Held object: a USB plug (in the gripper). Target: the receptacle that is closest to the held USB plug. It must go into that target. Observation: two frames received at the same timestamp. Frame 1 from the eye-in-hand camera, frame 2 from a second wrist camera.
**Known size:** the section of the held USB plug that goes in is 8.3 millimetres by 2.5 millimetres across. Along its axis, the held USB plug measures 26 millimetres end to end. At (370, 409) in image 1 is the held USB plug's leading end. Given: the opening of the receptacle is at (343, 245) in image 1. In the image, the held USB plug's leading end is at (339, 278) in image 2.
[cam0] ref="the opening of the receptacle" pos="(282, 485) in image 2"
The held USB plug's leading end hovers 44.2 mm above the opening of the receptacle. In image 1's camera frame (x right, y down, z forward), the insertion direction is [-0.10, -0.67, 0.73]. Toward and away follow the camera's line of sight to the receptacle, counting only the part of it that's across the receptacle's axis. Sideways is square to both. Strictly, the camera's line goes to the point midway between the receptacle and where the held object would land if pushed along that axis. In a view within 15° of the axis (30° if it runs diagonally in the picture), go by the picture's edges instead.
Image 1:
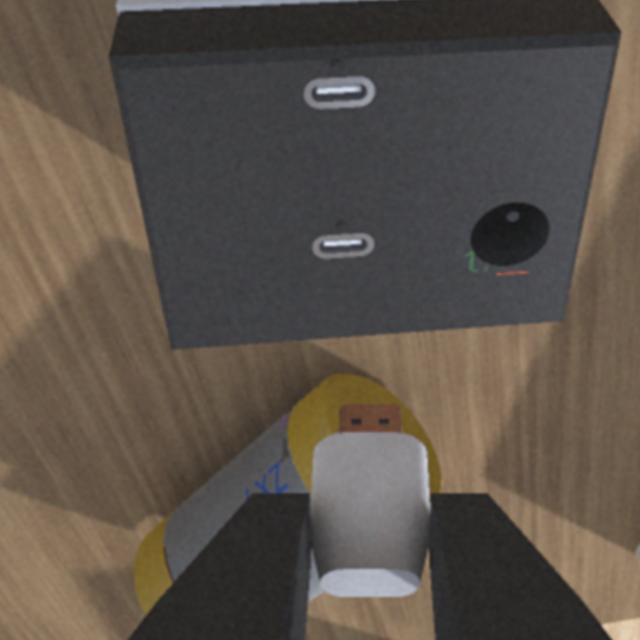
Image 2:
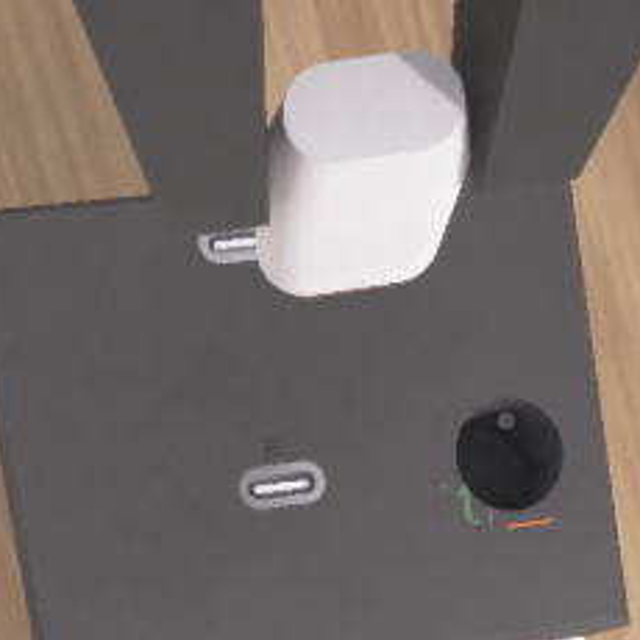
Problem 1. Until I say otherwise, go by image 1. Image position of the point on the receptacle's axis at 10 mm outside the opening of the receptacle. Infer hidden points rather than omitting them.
(348, 282)

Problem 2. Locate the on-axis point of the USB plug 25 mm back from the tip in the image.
(370, 575)

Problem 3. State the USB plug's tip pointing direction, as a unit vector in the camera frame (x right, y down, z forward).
[0.00, -0.68, 0.74]

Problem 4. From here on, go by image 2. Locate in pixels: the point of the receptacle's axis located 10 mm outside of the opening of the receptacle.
(293, 464)

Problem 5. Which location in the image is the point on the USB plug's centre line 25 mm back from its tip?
(372, 115)

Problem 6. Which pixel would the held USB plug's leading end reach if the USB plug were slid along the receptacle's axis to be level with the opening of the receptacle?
(273, 429)

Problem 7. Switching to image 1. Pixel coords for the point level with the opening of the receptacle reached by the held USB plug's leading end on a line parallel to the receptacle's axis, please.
(342, 214)

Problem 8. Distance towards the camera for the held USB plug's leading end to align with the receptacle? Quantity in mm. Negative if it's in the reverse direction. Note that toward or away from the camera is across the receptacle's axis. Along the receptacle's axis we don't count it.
-6.9

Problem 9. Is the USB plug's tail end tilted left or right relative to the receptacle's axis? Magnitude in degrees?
Left, 6°

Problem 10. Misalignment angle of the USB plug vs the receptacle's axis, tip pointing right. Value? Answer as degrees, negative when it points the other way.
6
